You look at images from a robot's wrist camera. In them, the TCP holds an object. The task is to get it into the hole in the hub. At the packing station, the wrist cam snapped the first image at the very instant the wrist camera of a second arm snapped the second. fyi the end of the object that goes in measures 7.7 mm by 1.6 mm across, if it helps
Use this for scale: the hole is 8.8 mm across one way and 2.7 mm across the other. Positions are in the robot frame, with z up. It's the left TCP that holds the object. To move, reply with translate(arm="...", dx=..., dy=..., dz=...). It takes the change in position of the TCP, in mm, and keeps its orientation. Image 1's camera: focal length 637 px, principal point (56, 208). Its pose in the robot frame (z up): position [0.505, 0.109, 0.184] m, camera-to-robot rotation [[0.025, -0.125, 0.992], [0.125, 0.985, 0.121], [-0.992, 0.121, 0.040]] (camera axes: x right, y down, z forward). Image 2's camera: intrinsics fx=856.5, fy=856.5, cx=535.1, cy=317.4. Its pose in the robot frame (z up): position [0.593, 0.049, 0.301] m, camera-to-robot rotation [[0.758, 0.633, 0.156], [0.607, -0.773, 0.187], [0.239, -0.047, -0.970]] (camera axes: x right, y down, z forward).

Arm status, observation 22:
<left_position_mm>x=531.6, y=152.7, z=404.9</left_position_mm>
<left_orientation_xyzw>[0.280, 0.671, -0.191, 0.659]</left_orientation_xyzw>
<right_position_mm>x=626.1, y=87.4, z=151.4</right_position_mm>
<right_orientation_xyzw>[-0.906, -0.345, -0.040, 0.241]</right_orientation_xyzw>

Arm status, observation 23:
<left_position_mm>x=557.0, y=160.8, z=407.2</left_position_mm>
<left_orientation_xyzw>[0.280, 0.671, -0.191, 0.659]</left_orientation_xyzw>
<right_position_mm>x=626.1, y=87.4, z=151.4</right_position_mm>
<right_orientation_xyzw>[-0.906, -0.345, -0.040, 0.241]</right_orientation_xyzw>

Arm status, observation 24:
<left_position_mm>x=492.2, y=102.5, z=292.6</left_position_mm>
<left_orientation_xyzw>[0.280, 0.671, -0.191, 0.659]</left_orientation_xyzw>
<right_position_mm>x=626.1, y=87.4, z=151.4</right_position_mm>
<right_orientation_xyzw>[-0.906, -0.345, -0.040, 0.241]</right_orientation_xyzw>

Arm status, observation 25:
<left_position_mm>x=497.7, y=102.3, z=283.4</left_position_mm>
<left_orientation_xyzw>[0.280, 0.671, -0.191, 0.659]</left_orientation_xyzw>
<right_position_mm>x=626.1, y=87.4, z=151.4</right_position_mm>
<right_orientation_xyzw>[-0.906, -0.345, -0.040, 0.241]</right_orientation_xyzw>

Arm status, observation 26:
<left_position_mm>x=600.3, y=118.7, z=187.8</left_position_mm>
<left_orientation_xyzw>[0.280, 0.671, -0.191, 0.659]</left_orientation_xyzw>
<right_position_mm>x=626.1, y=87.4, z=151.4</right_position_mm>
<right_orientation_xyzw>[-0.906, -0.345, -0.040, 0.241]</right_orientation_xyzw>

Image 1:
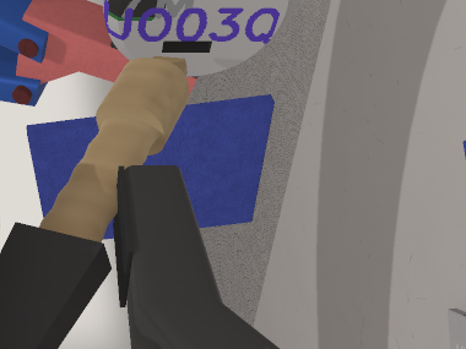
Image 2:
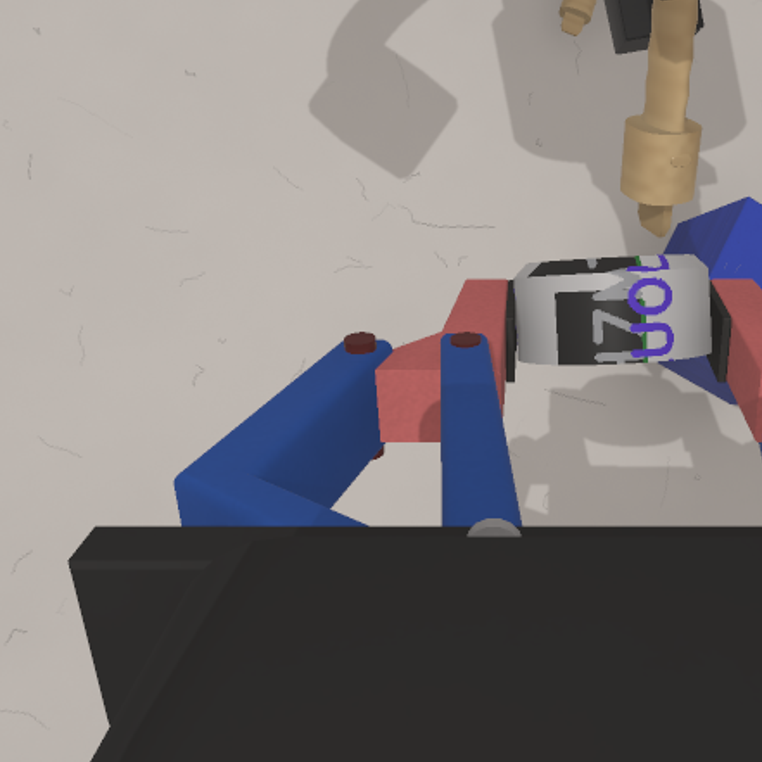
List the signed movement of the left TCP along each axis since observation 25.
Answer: x=102.6, y=16.4, z=-95.6
